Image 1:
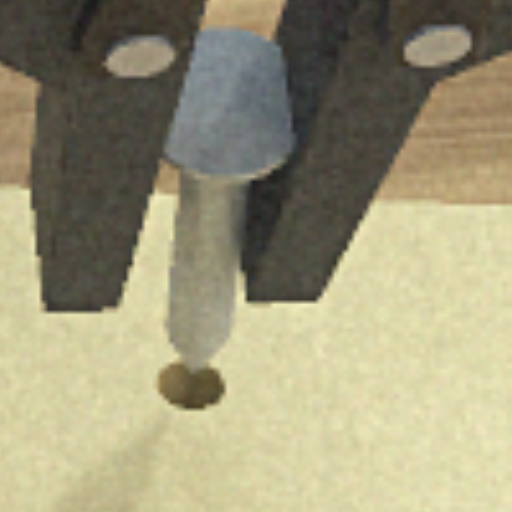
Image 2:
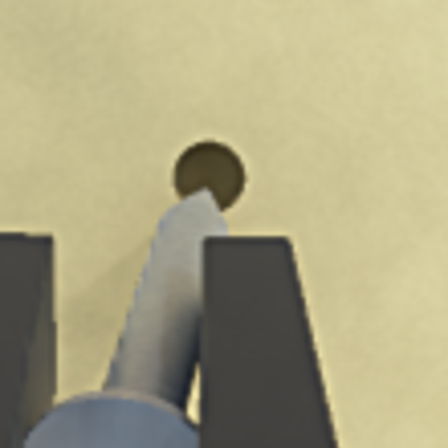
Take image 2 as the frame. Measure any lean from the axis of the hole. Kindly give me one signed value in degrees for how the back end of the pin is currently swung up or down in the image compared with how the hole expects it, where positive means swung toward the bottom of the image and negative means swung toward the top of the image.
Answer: +19°

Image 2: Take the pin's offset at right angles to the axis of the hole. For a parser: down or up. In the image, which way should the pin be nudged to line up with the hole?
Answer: up

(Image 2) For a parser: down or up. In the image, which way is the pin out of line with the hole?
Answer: down

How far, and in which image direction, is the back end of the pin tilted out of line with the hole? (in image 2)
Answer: 6° to the left

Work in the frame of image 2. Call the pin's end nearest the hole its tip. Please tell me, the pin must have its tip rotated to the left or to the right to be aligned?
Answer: To the left.

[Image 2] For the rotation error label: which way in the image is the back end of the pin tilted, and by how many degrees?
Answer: Left, 6°
